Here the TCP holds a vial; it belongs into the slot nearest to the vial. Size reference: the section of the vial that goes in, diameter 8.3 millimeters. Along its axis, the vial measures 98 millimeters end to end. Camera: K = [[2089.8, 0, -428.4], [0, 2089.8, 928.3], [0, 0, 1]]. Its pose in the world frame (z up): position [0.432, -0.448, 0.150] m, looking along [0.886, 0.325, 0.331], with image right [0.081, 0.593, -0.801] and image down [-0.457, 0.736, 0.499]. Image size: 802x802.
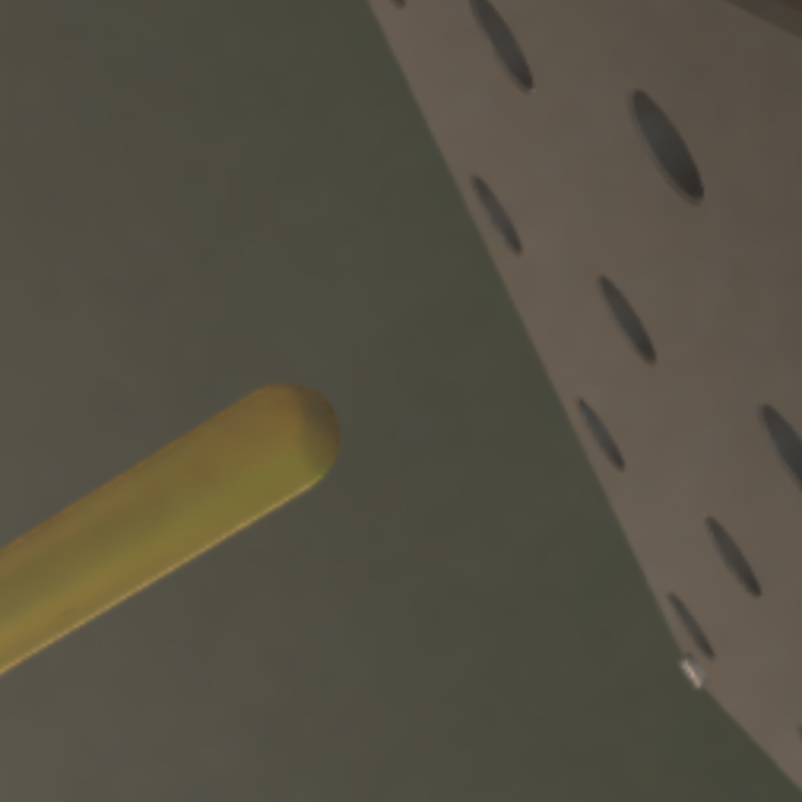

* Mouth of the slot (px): [664, 147]
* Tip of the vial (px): [331, 409]
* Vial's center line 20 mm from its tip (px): [94, 554]
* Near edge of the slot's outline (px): [679, 136]
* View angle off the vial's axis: 84°
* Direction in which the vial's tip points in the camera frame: [0.82, -0.49, -0.30]
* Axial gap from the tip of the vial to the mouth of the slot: 2.77 cm
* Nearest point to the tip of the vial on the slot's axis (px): [308, 374]
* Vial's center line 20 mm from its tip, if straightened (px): [96, 557]
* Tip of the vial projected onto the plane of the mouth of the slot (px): [691, 182]

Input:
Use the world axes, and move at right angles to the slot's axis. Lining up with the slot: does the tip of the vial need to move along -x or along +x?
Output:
+x

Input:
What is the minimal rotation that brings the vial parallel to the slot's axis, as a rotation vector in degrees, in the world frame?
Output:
[-1, 2, 0]

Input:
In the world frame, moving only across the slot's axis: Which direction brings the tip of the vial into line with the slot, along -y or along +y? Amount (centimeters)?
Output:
-y, 0.26 cm

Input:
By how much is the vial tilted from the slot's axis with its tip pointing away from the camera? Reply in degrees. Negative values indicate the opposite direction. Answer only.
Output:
2

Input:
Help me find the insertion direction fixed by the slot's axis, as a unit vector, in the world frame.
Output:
[0.00, 0.00, -1.00]
